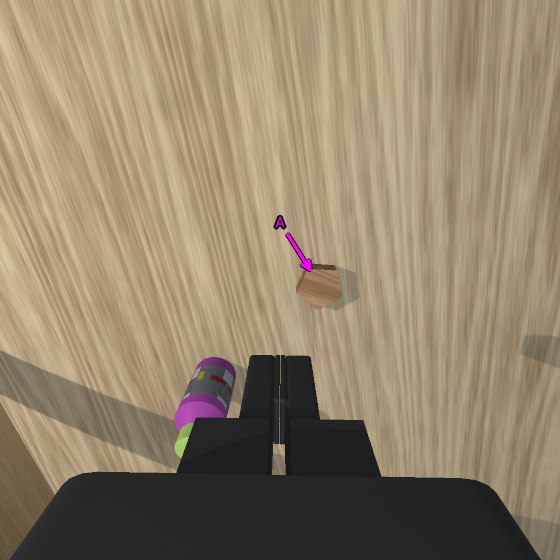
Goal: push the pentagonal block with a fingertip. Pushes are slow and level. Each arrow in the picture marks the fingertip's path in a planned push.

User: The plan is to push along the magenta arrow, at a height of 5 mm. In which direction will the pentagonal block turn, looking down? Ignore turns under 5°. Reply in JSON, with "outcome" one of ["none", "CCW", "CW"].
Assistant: {"outcome": "none"}
